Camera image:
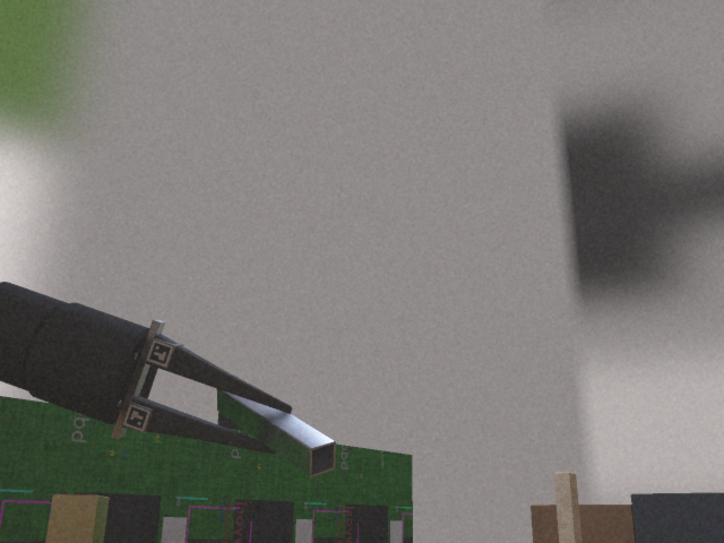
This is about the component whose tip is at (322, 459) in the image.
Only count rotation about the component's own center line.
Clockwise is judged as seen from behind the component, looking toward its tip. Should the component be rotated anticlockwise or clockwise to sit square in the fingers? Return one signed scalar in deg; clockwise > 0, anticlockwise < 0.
-22

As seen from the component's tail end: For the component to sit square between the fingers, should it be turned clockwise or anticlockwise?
anticlockwise

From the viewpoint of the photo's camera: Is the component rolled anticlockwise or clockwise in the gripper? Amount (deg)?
22 deg anticlockwise

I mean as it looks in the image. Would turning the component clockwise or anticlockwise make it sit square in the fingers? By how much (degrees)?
22 deg clockwise
